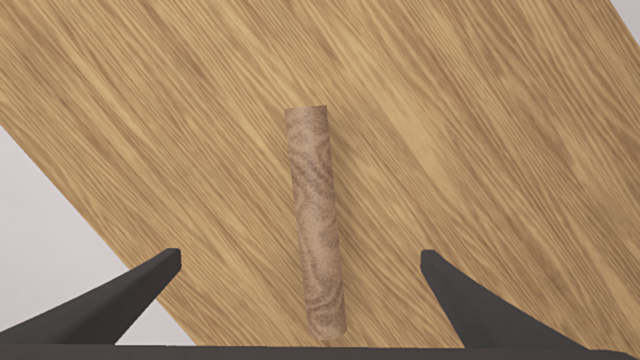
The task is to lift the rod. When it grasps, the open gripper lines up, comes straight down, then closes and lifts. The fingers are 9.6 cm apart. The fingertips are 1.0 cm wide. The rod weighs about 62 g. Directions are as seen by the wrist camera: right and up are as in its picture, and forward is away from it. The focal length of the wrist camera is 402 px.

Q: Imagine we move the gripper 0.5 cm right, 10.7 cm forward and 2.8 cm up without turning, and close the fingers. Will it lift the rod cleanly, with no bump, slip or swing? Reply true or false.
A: false

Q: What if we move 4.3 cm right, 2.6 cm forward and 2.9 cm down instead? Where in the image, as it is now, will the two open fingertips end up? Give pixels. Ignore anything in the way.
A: (292, 310) and (498, 312)

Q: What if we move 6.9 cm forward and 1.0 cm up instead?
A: (222, 217) and (390, 218)

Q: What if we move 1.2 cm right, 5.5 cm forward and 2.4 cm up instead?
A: (239, 194) and (417, 194)

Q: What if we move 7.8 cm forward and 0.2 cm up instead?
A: (226, 229) and (387, 230)
